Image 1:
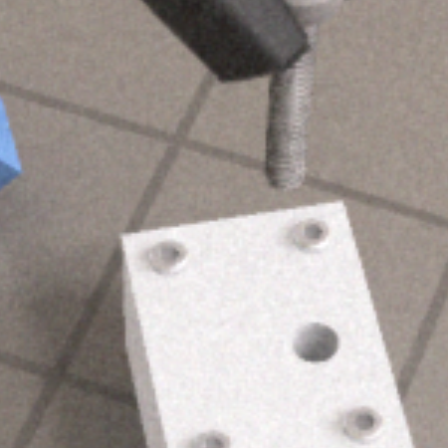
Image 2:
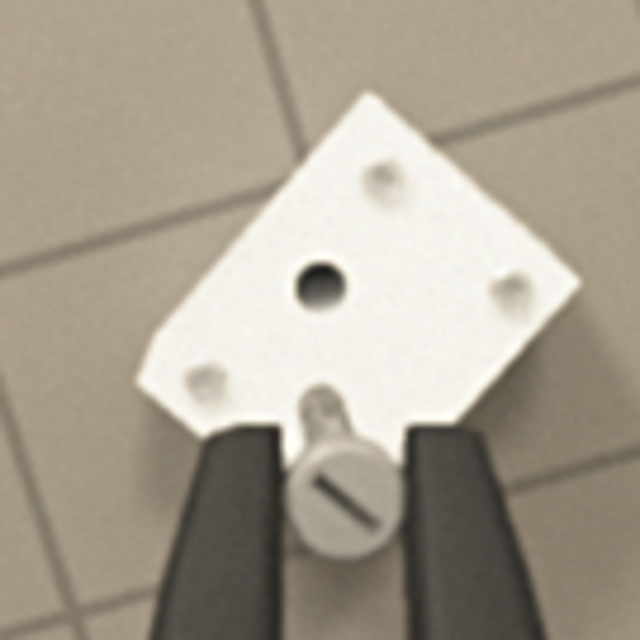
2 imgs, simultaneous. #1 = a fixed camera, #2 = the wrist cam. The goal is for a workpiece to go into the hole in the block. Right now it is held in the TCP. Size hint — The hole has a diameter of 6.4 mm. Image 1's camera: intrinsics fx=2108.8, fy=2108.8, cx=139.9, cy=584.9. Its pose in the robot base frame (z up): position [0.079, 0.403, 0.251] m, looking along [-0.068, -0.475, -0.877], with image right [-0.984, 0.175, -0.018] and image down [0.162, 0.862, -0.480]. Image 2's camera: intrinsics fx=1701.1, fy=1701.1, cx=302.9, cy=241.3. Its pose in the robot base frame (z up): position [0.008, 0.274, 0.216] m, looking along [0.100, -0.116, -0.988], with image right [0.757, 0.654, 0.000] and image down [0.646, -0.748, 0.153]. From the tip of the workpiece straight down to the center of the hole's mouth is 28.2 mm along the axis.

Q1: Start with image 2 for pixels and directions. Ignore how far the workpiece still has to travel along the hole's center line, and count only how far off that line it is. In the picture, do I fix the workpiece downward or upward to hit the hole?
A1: Fix it upward in the picture.
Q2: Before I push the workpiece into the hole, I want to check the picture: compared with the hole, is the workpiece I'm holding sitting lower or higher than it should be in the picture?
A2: lower
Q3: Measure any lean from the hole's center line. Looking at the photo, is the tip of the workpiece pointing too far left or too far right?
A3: It's pointing too far left.
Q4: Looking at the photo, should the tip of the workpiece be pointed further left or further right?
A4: It should be pointed further right.
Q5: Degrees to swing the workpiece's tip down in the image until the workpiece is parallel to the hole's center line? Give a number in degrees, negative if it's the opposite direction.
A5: -2
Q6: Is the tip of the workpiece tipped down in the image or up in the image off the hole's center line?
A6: down
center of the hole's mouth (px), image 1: (315, 342)
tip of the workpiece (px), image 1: (284, 175)
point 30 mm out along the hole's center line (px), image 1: (328, 194)
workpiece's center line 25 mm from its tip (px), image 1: (295, 36)
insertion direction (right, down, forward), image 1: [0.02, 0.48, 0.88]
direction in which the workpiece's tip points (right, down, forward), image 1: [0.01, 0.43, 0.90]
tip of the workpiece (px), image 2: (321, 406)
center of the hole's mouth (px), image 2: (320, 287)
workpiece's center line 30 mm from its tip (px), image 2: (341, 484)
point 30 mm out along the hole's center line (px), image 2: (324, 343)
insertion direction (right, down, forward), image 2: [0.00, -0.15, 0.99]
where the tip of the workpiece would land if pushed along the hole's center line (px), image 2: (318, 345)
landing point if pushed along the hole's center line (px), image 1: (275, 315)
